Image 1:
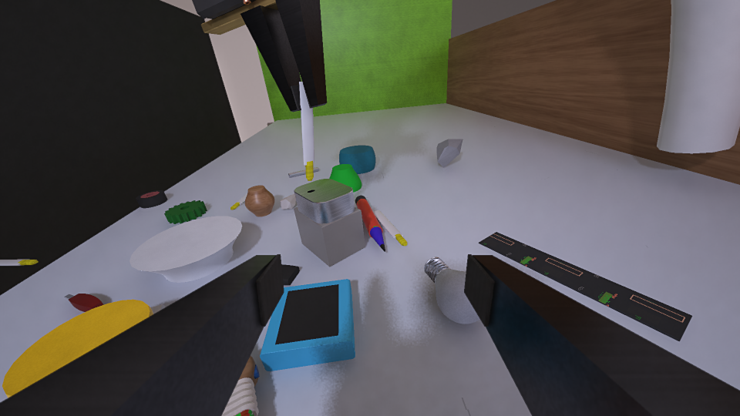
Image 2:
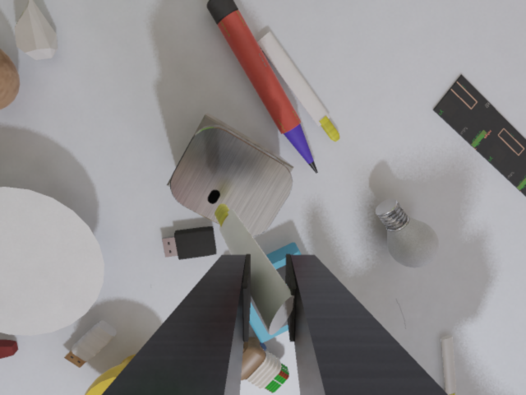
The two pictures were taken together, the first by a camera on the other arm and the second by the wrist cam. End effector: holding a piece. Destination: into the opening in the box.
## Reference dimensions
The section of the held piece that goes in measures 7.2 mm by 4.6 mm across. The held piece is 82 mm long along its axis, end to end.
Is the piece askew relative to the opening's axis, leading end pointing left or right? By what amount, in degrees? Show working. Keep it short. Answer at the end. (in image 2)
Leading end at (219, 208)
50 mm back along its center line: (246, 255)
If it were straight, that would be at (219, 256)
The difference has a component of 27.3 px right
At about 3.17 px/mm, that's 27.3 / 3.17 = 8.6 mm
Its tail end leans asin(8.6 / 50) = 10° that way, so its leading end points left
Answer: left, 10 deg
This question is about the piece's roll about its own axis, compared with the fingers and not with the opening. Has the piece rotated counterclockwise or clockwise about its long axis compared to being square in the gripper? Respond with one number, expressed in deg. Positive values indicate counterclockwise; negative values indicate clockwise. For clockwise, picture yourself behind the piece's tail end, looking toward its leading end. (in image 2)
-32
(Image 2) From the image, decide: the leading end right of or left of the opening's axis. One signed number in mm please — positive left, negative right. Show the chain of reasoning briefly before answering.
Leading end at (219, 208), opening at (213, 196)
Gap along the axis ≈ 12.0 mm
Pushed straight in, it lands at (219, 201)
Its miss has a component of 6.0 px right
Scale that way ≈ 2.05 px/mm
Offset = 6.0 / 2.05 = 2.9 mm
Answer: -2.9
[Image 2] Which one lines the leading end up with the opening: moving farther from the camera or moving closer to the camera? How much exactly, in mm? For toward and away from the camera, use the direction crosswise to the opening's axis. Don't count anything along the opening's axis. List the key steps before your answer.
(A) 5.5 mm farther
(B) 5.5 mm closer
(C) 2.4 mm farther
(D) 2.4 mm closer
Image 2: leading end at (219, 208), opening at (213, 196)
Image 1: leading end at (309, 180), opening at (311, 191)
Let g be the gap along the axis, d the offset away from image 2's camera, and s the offset to the right in image 2
s ≈ 3.0 mm
In image 2 it looks 5.3 mm out along the axis: 0.26 g + 0.96 d - 0.03 s = 5.3
In image 1 it looks 9.8 mm out along the axis: 0.93 g - 0.28 d - 0.22 s = 9.8
Solving: g = 12.0 mm, d = 2.4 mm
Answer: D
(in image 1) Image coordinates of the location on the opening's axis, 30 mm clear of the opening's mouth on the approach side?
(304, 160)
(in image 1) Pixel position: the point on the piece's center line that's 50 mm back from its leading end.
(307, 125)
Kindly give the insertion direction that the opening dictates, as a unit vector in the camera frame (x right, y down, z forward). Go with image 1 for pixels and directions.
[0.09, 0.89, 0.45]
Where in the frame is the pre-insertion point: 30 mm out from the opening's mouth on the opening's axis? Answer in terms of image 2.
(212, 216)
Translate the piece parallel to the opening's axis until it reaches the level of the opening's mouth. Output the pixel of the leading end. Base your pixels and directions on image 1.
(312, 192)
